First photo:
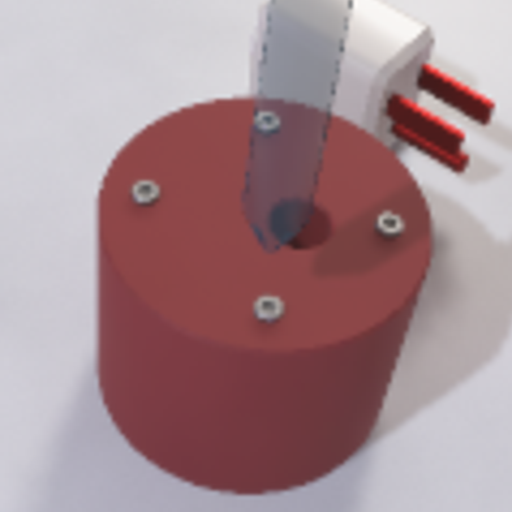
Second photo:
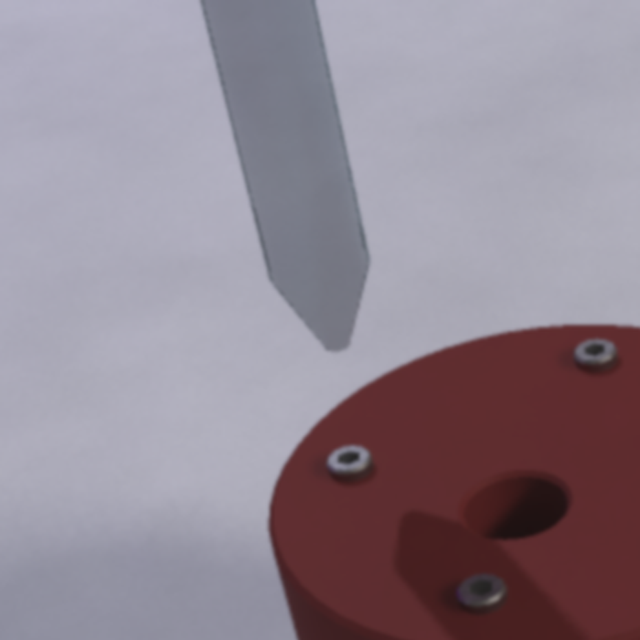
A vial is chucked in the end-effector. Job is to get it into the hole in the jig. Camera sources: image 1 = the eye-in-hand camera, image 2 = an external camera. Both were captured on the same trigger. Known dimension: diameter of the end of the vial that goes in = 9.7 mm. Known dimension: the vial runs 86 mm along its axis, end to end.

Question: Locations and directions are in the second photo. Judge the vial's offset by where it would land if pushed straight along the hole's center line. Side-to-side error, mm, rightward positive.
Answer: -13.9 mm

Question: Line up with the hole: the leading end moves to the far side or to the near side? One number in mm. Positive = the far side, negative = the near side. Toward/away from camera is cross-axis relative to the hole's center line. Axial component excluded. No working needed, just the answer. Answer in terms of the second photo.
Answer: -12.2

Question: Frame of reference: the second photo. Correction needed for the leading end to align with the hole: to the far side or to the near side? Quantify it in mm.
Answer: 12.2 mm to the near side
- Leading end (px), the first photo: (270,247)
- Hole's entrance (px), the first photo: (300,222)
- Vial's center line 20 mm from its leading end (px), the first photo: (286,151)
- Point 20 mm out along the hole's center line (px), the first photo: (316,137)
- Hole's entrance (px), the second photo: (515,504)
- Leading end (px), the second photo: (337,345)
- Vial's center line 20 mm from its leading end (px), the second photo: (294,161)
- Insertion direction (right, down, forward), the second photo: [0.08, 0.75, 0.65]
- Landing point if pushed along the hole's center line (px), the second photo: (364,462)
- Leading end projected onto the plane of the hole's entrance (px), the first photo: (260,305)
